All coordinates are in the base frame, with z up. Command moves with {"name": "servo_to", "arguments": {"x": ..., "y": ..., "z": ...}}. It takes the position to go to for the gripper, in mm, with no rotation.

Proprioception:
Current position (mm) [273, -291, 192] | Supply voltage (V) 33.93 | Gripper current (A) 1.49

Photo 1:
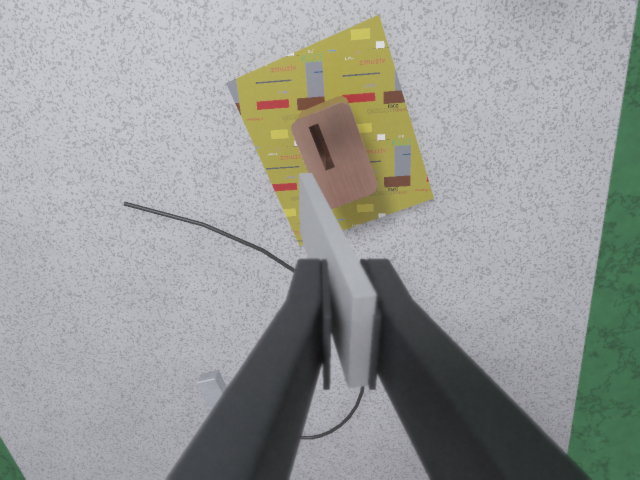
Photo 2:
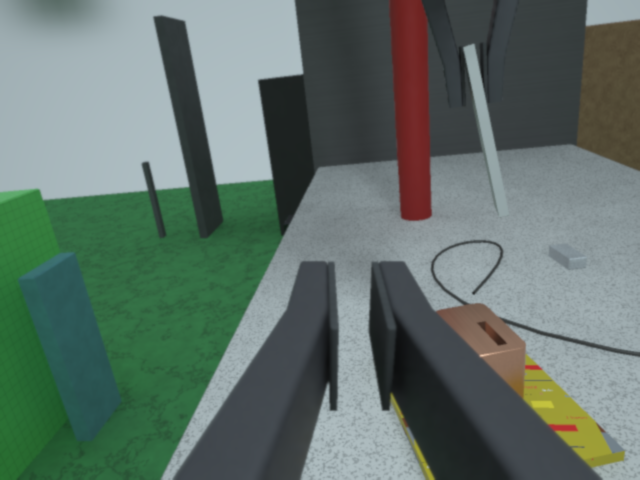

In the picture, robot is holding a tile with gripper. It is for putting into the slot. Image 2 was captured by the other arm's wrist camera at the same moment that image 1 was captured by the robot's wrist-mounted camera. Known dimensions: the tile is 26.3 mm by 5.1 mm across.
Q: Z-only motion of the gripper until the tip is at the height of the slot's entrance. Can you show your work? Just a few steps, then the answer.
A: Now at [273, -291, 192]
Move by [0, 0, -74]
x: 273 + 0 = 273
y: -291 + 0 = -291
z: 192 - 74 = 118
=> {"name": "servo_to", "arguments": {"x": 273, "y": -291, "z": 118}}
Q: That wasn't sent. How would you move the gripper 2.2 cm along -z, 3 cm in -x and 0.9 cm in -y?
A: {"name": "servo_to", "arguments": {"x": 243, "y": -300, "z": 170}}
